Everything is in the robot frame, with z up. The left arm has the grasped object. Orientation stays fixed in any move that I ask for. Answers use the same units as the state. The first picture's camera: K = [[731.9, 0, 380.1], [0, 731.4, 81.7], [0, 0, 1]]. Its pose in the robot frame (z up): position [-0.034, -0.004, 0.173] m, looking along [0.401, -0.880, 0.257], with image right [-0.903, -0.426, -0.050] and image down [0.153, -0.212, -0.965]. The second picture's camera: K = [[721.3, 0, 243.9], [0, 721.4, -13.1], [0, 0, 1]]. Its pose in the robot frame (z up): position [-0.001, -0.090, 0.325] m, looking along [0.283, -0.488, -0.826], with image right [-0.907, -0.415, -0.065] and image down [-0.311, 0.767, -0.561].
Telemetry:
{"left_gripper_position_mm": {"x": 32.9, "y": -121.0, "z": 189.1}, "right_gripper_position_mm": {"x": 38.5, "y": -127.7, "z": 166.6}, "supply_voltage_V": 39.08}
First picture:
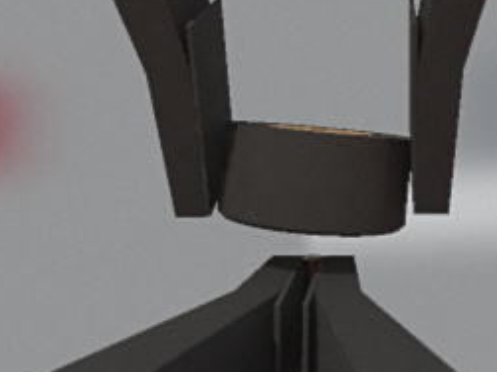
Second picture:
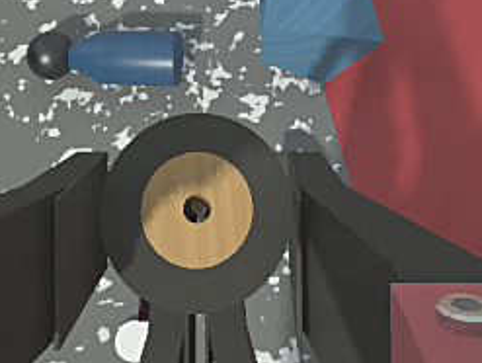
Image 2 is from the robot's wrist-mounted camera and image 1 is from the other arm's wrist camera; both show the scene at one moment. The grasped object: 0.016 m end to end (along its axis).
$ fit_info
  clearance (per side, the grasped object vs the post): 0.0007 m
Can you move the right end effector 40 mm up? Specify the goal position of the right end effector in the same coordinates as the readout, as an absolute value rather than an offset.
{"x": 38.5, "y": -127.7, "z": 206.6}
